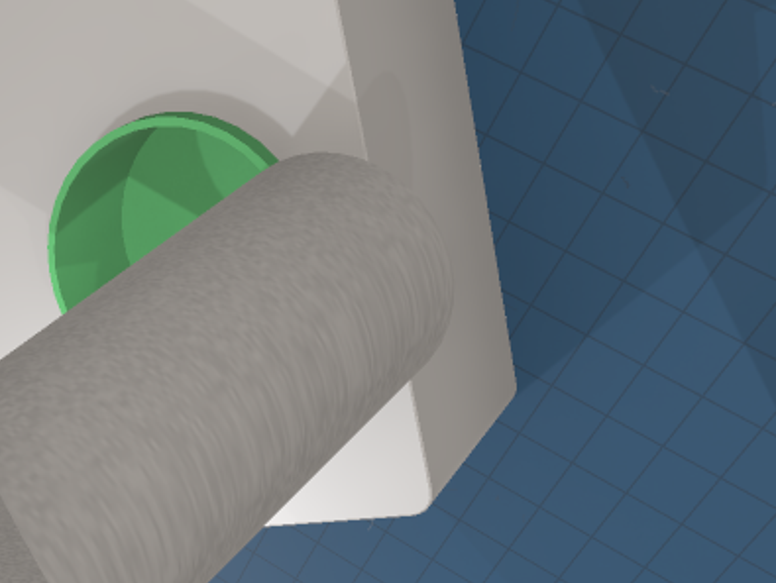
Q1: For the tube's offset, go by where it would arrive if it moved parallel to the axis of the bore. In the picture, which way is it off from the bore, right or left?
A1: right
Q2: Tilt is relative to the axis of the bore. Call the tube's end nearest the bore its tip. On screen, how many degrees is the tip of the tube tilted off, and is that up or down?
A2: 8°, up
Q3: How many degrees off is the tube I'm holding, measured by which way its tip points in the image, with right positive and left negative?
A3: 6°
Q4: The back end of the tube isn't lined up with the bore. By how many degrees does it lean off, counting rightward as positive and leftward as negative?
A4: -6°
